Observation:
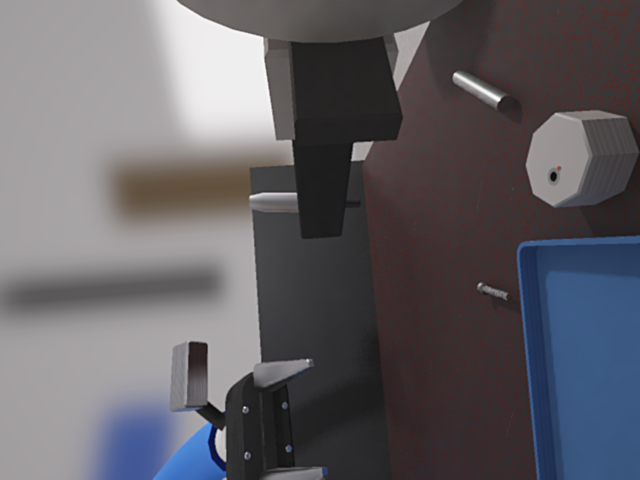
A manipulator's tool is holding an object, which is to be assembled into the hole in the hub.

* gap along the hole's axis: 89.7 mm

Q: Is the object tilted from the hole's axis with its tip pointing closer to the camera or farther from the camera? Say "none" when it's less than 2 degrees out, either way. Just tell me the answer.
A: closer

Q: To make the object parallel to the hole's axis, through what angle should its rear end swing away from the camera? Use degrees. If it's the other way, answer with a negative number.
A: -3
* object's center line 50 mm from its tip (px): (256, 202)
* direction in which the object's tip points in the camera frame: [1.00, 0.01, 0.00]

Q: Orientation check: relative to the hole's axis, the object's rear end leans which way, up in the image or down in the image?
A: up
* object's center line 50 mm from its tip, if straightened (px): (255, 210)
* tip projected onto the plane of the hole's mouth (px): (540, 190)
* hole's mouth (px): (553, 176)

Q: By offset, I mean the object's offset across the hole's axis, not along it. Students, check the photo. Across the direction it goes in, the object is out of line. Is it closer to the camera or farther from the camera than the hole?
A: Farther

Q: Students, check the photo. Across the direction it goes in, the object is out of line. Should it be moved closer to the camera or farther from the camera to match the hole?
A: Closer
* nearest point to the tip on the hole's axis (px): (362, 189)
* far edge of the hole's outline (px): (550, 176)
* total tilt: 5 degrees
